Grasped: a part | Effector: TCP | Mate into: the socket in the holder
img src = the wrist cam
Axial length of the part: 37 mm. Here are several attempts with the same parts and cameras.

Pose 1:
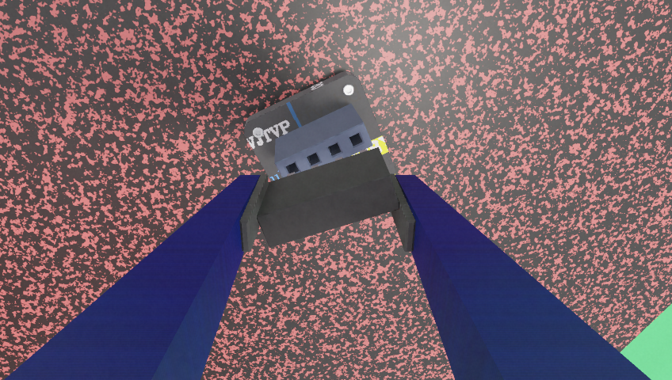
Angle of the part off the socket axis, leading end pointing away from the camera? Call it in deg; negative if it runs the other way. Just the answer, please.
5
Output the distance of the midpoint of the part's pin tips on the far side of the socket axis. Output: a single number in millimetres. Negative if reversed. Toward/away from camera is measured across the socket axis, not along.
-0.5
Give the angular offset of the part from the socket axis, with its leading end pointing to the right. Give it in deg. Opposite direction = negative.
5
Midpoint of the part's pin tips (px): (327, 165)
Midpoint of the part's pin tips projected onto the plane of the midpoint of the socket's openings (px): (324, 153)

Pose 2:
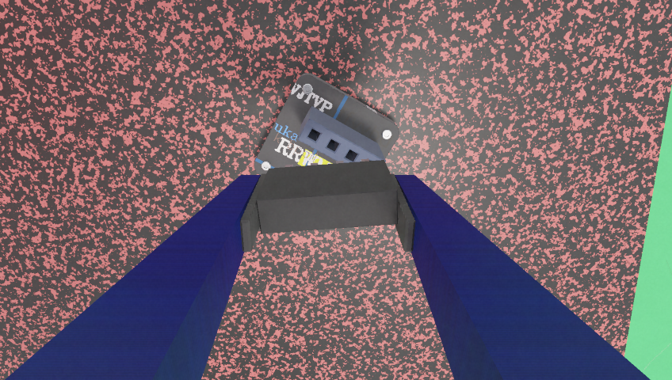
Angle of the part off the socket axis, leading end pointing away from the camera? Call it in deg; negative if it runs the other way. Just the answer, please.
0
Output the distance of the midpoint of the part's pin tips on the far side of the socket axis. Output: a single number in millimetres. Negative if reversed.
-2.2
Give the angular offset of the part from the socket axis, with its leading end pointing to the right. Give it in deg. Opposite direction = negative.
0
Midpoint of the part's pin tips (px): (327, 165)
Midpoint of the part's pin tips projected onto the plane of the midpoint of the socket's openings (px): (327, 146)

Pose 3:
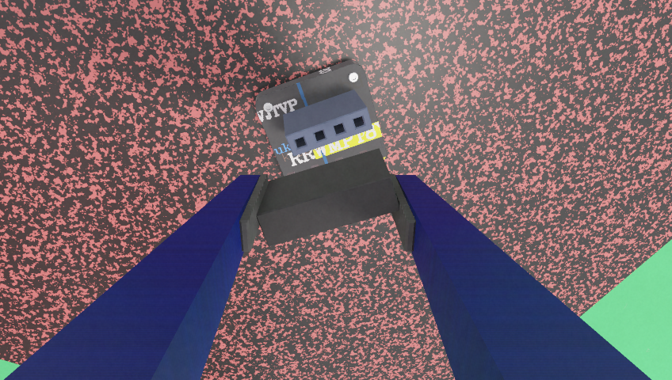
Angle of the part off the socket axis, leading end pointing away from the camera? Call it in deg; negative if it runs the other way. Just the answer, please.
8
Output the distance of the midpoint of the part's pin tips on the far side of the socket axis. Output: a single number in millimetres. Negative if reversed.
-2.3
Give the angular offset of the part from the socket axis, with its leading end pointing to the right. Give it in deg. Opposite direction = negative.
5
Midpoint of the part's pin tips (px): (327, 165)
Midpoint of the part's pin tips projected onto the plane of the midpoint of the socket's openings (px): (317, 131)

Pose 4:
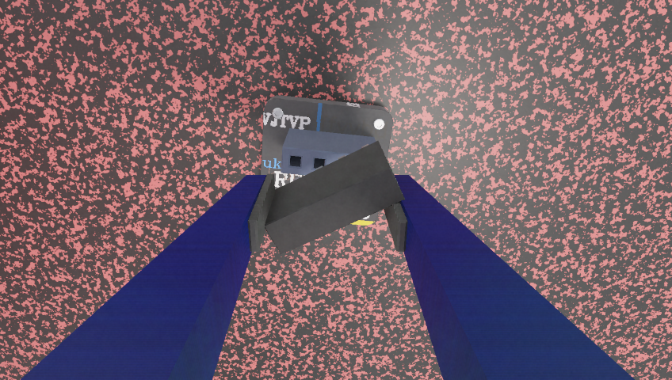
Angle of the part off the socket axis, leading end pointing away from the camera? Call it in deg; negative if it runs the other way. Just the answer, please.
0
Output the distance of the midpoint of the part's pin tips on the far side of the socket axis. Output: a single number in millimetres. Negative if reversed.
-2.0
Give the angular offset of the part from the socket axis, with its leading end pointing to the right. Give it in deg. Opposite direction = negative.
0
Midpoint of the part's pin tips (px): (331, 165)
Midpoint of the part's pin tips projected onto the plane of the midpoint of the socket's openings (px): (331, 159)

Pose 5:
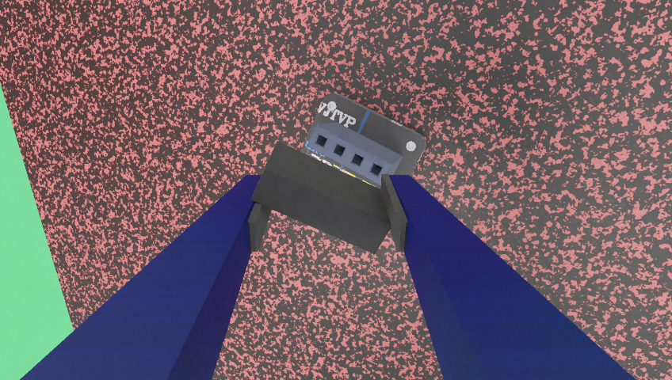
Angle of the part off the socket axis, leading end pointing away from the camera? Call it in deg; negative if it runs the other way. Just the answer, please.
13
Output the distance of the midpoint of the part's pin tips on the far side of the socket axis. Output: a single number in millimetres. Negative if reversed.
0.0
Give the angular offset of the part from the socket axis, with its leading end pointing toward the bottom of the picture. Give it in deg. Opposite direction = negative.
-16
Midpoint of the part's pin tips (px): (323, 165)
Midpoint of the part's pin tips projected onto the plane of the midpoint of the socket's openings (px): (348, 155)

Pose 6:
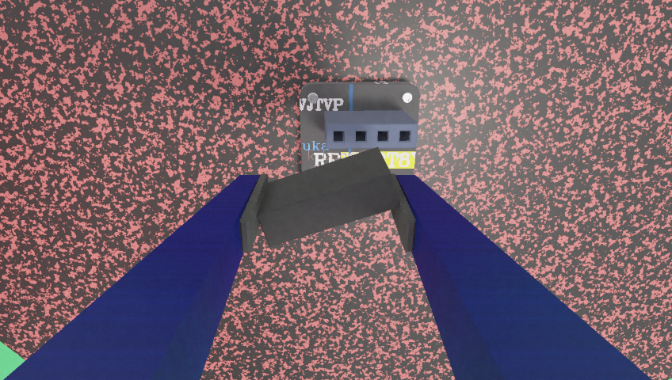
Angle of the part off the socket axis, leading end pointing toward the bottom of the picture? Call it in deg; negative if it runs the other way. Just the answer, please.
0
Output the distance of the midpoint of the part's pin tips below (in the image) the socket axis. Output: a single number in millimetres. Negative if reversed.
4.6
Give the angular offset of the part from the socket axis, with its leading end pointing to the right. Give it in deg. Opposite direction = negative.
1
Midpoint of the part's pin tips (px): (326, 165)
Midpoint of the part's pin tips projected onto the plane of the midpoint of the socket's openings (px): (325, 149)

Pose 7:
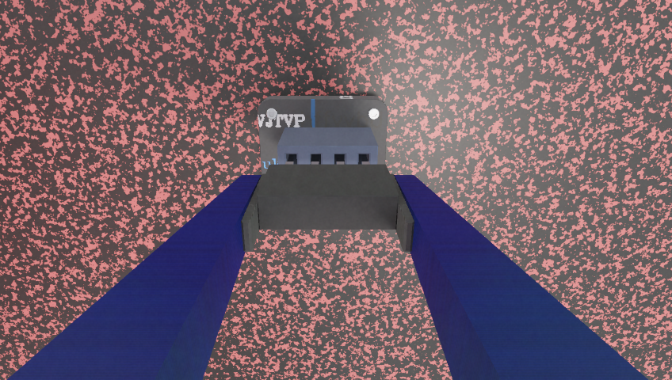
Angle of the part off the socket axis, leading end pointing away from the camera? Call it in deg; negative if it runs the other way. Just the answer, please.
0
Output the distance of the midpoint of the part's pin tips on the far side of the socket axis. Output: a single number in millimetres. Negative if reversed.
0.0
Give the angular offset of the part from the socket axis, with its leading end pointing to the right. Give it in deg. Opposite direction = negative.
0
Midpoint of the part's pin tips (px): (327, 165)
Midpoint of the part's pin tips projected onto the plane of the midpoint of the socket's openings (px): (327, 159)

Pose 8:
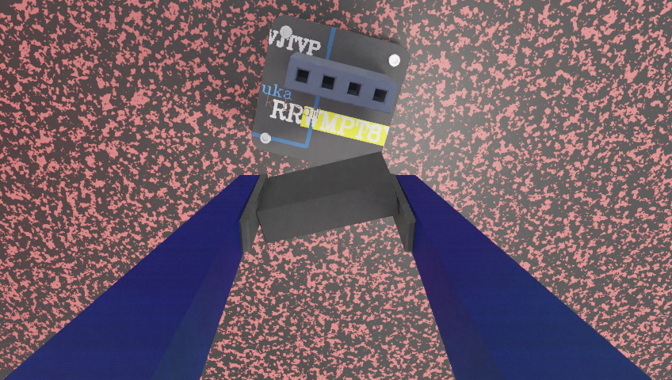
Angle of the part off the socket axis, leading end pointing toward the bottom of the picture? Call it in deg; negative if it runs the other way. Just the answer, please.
0
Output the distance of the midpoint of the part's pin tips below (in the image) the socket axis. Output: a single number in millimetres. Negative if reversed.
24.3
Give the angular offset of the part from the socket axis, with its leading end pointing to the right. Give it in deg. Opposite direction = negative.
0
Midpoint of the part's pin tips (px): (327, 165)
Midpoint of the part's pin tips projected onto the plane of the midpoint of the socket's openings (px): (327, 163)
